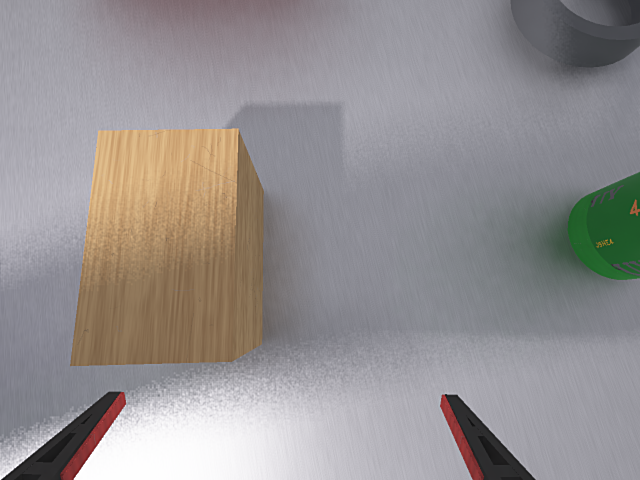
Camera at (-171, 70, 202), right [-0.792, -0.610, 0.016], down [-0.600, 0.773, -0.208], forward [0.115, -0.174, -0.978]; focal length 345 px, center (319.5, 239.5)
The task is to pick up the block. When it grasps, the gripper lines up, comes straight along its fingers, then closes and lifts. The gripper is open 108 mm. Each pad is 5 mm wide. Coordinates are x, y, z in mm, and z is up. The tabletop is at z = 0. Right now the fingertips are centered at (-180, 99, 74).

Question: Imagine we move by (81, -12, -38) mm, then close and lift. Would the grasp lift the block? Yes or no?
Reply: Yes

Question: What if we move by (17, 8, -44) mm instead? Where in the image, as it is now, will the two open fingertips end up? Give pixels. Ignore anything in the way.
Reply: (136, 366) and (367, 368)

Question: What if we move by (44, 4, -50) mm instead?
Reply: (109, 323) and (327, 325)

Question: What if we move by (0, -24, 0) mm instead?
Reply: (174, 339) and (477, 342)

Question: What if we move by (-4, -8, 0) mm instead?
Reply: (151, 386) and (464, 388)
